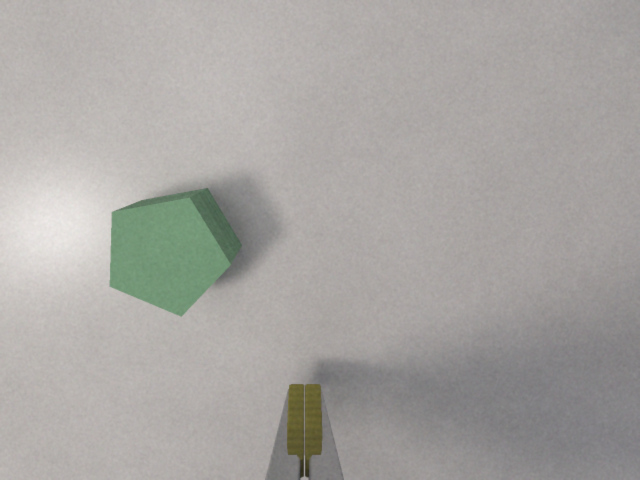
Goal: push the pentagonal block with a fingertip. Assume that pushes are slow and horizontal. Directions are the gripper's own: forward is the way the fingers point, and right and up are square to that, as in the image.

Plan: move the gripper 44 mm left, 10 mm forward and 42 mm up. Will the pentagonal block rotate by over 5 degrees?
Yes.
